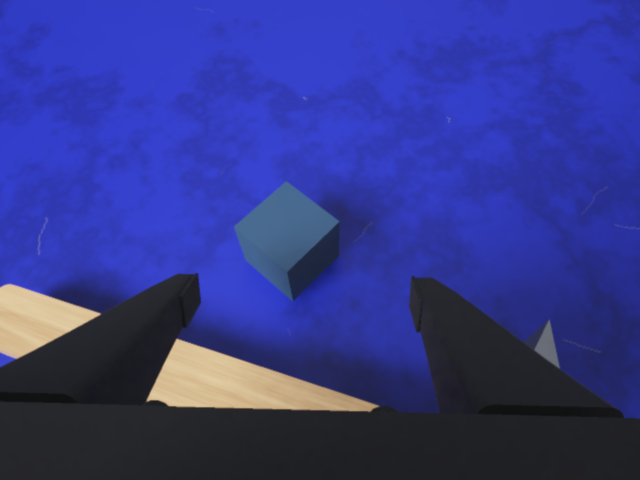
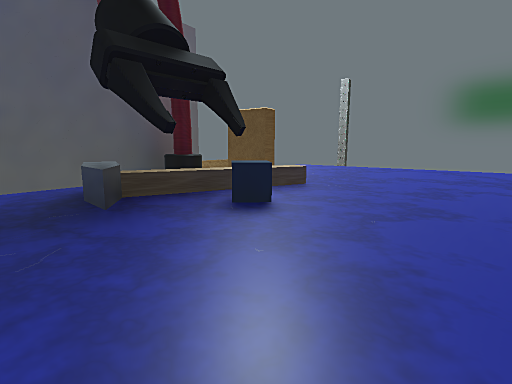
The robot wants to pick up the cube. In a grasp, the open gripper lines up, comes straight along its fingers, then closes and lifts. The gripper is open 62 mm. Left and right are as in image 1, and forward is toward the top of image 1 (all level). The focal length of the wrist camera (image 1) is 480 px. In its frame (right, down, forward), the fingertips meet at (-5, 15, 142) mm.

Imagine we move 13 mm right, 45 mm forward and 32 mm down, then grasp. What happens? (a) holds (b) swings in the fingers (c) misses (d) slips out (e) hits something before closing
e

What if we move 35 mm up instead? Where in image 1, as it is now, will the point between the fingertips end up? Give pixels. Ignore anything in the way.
(295, 230)

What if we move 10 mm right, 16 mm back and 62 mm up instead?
(338, 230)

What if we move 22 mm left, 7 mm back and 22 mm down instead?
(241, 336)

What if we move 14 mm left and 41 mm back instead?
(245, 437)

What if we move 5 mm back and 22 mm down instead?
(307, 329)

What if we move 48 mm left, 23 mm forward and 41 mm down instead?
(190, 279)
